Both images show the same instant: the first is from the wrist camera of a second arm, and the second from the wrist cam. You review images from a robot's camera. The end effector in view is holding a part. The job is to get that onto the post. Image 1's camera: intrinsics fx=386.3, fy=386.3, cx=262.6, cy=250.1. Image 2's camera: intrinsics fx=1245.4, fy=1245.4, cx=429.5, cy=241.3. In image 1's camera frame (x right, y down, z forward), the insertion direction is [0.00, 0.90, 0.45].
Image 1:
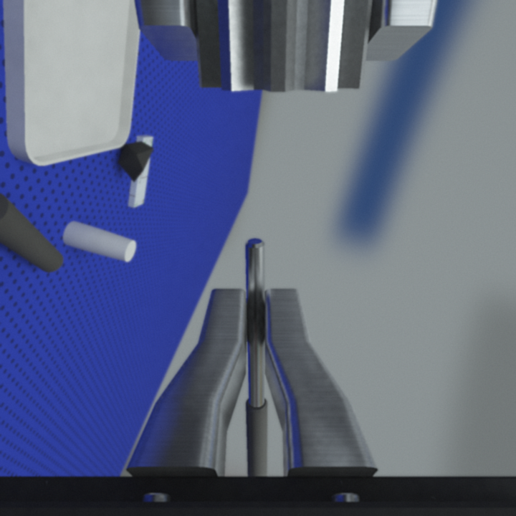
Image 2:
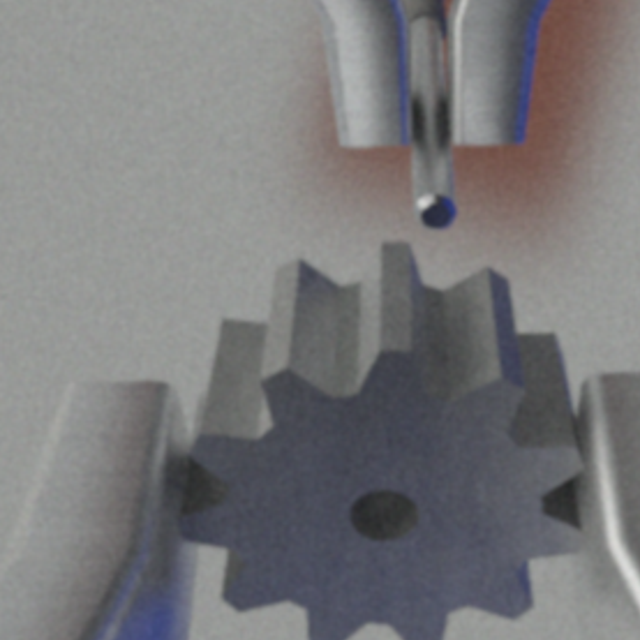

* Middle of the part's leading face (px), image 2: (385, 396)
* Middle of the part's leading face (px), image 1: (280, 85)
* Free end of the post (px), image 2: (435, 216)
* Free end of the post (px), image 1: (254, 241)
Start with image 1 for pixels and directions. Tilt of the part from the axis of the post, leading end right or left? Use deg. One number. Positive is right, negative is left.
0
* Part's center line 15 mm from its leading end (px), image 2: (384, 508)
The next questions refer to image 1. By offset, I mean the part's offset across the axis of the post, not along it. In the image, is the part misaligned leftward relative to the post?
No
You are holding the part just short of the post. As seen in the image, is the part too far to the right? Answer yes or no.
Yes
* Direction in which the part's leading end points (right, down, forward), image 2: [-0.03, -0.52, 0.85]
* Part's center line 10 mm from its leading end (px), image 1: (281, 31)
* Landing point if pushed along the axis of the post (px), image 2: (386, 198)
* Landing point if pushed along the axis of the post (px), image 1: (277, 245)
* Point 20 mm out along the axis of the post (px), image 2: (441, 311)
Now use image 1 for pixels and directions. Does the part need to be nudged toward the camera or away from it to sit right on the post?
Away from it
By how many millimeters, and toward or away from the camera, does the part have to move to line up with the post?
2.5 mm away from the camera.
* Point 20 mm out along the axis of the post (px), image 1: (254, 164)
